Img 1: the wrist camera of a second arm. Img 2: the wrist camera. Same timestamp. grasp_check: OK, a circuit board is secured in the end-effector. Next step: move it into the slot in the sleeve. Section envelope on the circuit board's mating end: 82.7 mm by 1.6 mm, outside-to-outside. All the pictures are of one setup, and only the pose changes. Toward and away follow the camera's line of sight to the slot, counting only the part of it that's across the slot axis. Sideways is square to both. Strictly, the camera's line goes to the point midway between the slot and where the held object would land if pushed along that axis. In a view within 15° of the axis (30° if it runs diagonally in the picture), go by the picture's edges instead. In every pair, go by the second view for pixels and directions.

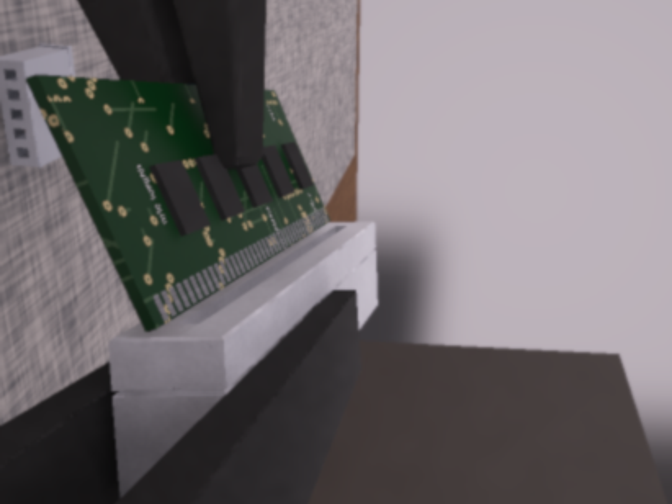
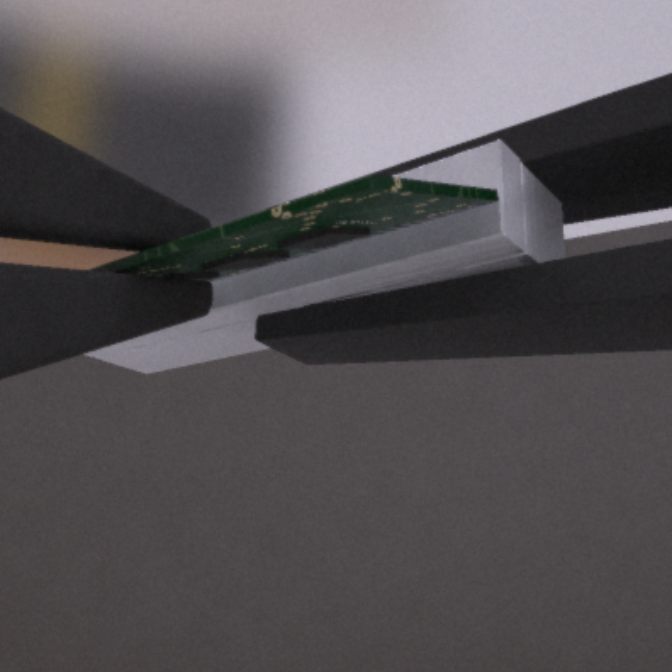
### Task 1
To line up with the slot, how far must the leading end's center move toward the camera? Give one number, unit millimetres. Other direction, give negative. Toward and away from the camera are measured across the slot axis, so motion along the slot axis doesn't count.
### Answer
-6
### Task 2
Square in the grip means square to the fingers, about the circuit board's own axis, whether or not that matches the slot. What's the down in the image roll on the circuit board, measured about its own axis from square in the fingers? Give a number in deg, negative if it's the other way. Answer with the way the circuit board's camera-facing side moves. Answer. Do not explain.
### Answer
-9
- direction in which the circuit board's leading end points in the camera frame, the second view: [0.63, -0.12, 0.77]

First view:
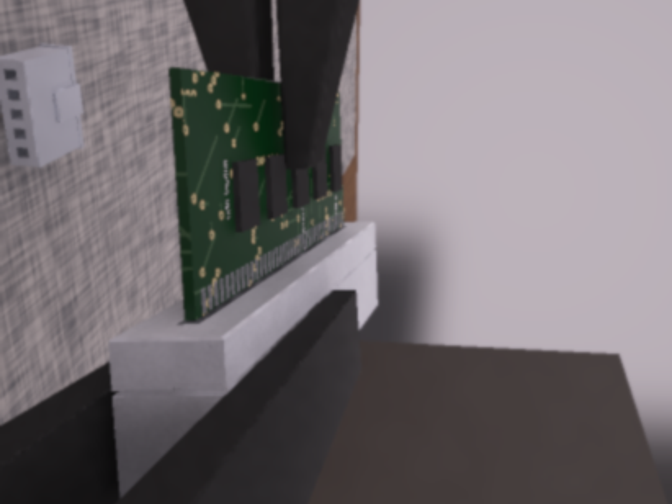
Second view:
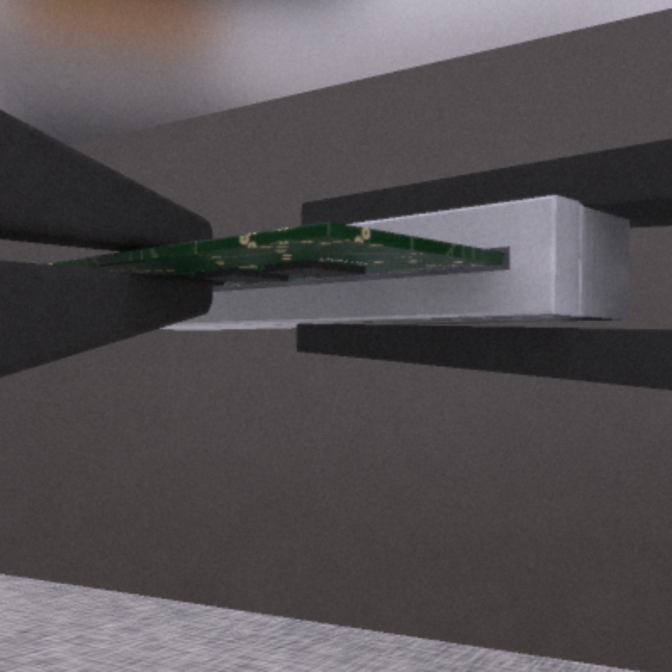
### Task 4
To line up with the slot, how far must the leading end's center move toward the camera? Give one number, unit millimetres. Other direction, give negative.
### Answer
0
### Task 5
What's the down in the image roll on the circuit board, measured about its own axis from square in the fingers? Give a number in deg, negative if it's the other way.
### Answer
0
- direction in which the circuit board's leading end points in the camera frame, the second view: [0.73, 0.00, 0.68]

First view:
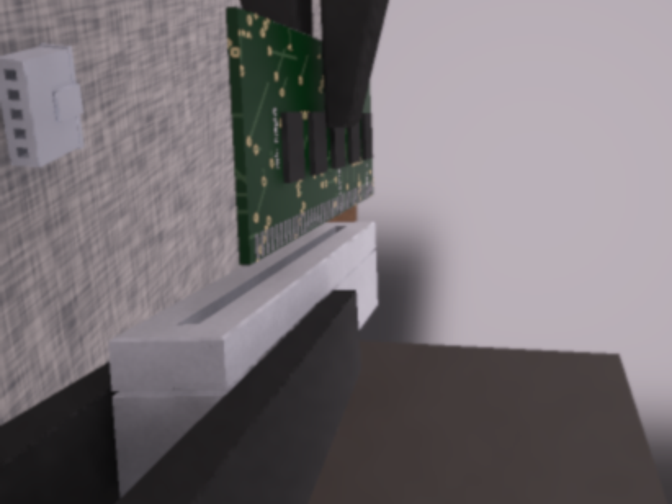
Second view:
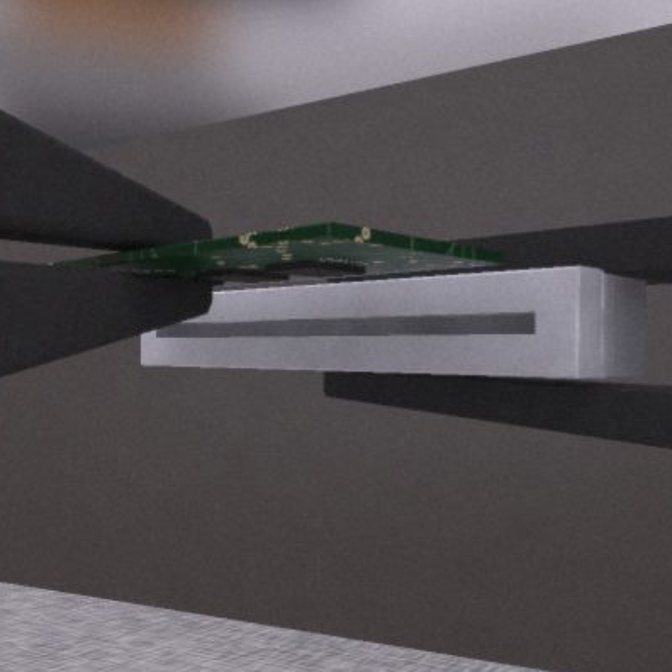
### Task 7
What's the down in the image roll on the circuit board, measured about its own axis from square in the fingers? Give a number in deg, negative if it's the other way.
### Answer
0
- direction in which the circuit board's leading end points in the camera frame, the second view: [0.73, 0.00, 0.68]

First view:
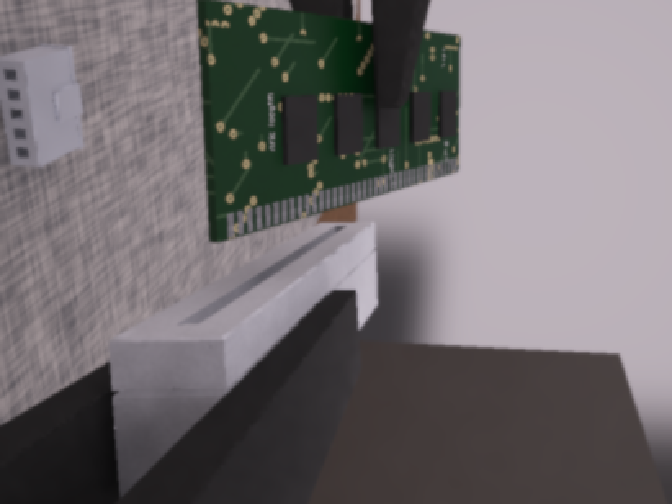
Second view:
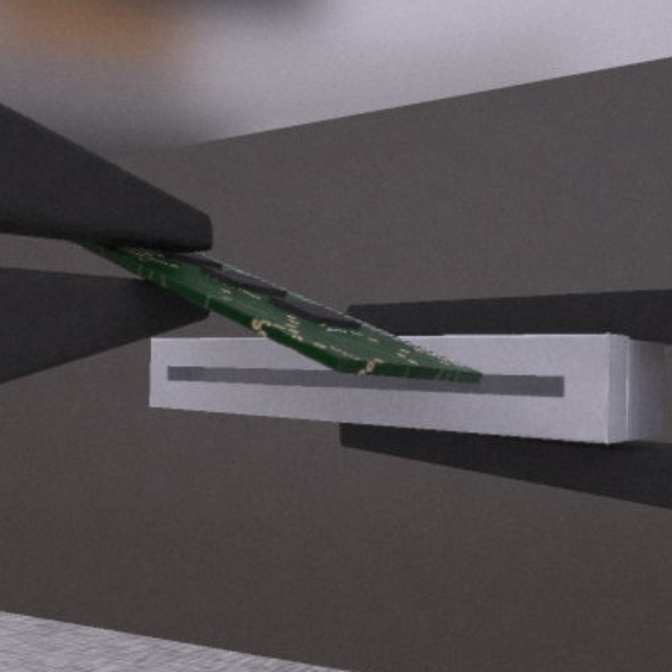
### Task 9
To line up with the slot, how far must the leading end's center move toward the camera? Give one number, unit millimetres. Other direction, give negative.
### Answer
5
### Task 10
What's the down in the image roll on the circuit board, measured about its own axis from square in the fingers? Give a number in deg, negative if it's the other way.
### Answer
21
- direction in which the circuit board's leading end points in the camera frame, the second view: [0.66, 0.05, 0.75]

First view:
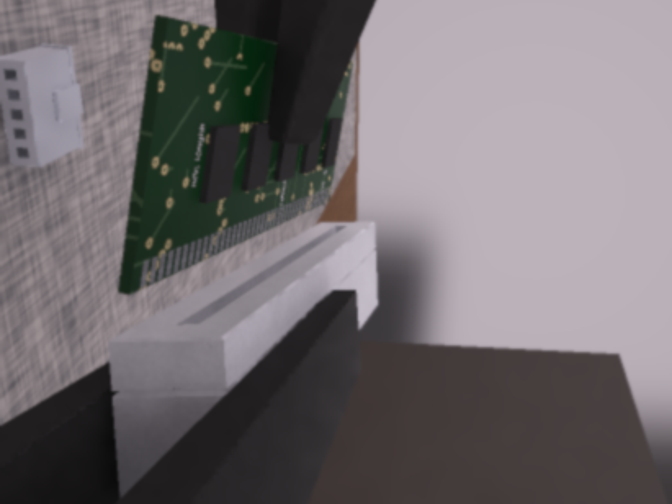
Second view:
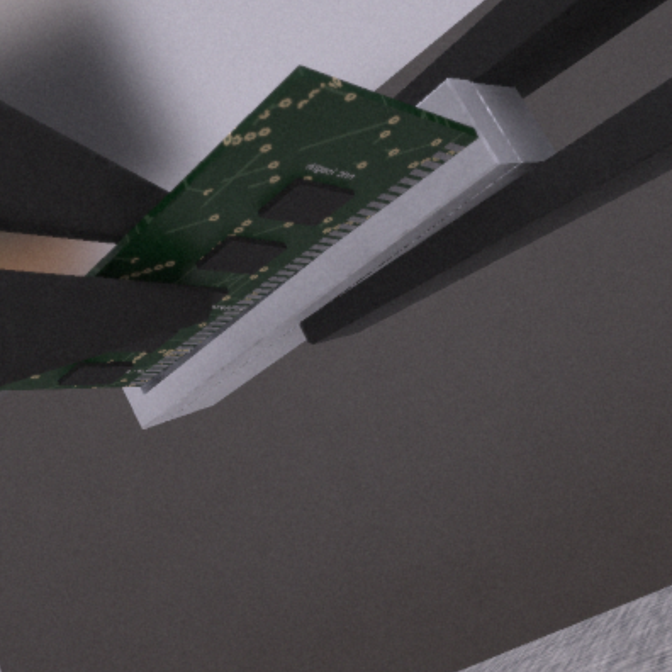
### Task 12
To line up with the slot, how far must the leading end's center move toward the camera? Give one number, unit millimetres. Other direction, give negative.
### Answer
-9
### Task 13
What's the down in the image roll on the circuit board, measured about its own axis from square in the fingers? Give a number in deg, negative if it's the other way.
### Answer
-26
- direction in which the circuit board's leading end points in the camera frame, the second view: [0.73, 0.00, 0.68]

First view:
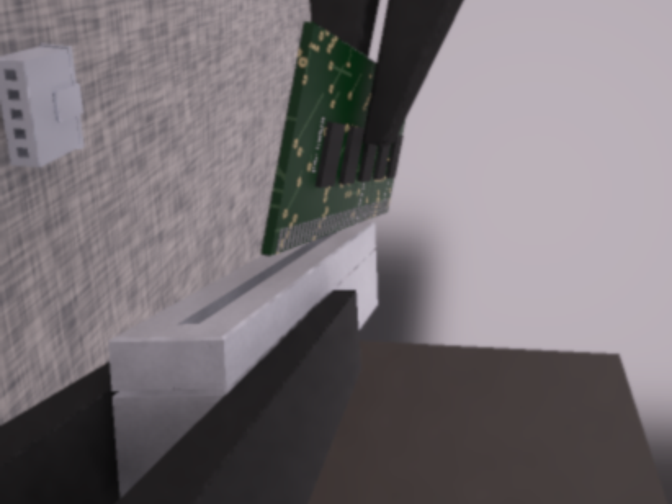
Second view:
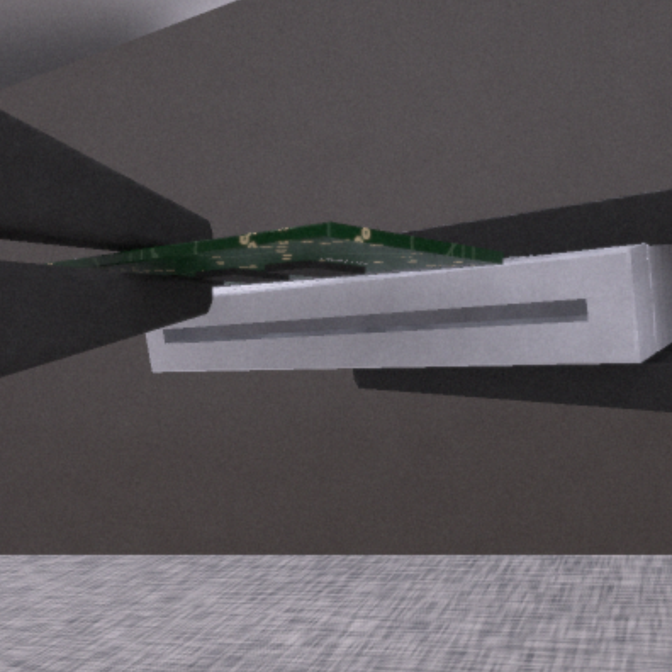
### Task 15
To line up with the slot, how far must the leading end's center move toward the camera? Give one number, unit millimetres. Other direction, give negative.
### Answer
5
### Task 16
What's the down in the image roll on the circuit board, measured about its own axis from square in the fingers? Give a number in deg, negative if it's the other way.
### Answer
0
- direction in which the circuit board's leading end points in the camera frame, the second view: [0.73, 0.00, 0.68]
